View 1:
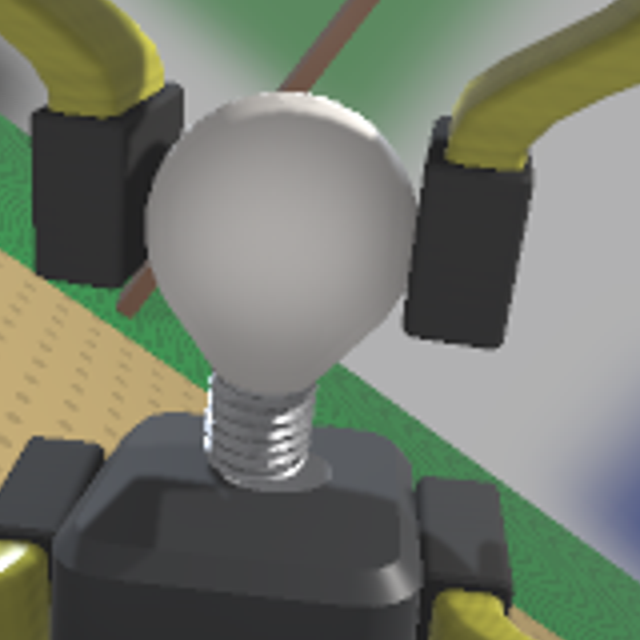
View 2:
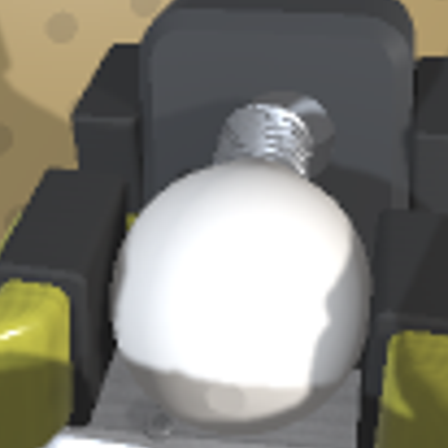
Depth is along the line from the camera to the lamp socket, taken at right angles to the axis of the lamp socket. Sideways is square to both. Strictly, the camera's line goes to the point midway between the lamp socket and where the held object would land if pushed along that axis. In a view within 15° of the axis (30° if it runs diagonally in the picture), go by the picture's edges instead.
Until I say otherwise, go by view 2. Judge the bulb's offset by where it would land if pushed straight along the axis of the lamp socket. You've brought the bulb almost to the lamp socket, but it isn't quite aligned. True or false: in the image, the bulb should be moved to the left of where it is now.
False
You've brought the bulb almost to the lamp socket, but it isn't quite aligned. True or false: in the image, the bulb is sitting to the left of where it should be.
True
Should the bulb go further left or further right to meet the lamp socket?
right
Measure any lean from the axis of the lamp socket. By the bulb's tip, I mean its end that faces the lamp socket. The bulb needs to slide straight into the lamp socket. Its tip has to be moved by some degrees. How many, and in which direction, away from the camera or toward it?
11 degrees, away from the camera.
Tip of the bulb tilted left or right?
Left
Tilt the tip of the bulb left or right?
Right
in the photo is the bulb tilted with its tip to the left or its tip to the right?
left
